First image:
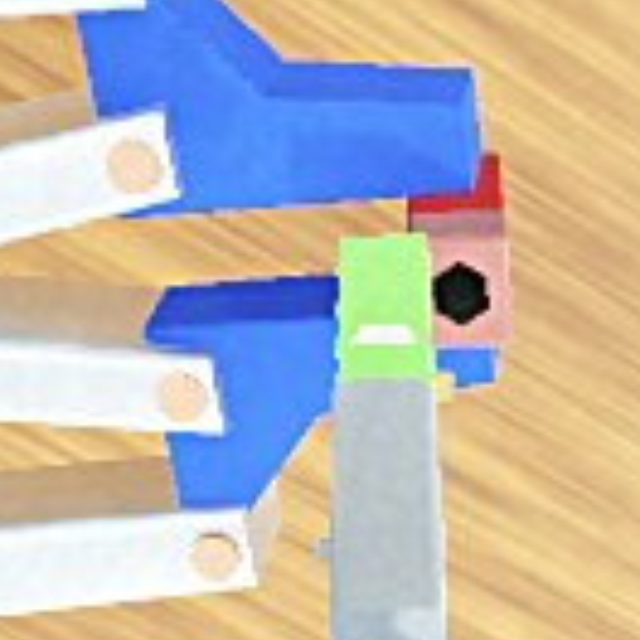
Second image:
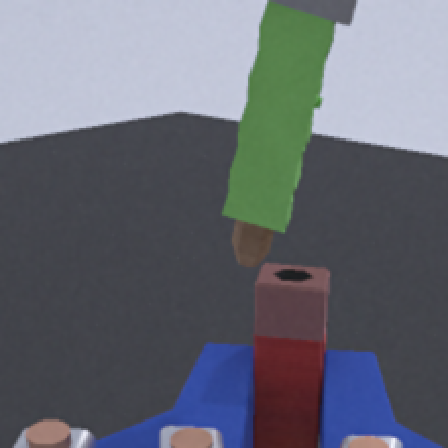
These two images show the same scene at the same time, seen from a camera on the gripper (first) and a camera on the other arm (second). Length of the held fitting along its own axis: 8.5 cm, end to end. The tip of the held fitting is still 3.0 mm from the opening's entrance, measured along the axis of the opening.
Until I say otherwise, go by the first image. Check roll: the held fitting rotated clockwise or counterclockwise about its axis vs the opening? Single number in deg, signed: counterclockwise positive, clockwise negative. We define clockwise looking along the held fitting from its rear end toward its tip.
-1

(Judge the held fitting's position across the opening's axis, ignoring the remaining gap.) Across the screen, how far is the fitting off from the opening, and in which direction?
6 mm to the left

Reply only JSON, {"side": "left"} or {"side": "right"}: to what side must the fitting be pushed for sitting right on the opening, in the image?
{"side": "right"}

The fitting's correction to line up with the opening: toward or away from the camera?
Away

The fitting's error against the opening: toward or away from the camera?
Toward

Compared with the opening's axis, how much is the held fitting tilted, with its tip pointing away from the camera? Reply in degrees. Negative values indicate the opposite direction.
-11
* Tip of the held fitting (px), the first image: [385, 243]
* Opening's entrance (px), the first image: [460, 294]
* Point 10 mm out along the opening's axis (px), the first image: [462, 336]
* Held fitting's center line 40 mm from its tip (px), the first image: [389, 550]
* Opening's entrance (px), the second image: [293, 275]
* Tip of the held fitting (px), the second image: [246, 263]
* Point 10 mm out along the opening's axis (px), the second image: [296, 194]
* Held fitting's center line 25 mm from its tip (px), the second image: [296, 37]
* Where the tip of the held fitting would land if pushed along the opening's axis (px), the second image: [246, 287]
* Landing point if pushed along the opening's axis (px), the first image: [385, 231]

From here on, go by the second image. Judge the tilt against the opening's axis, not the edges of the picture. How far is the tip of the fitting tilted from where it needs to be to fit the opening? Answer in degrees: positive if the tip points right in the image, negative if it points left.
-11°

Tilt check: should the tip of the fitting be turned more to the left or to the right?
right
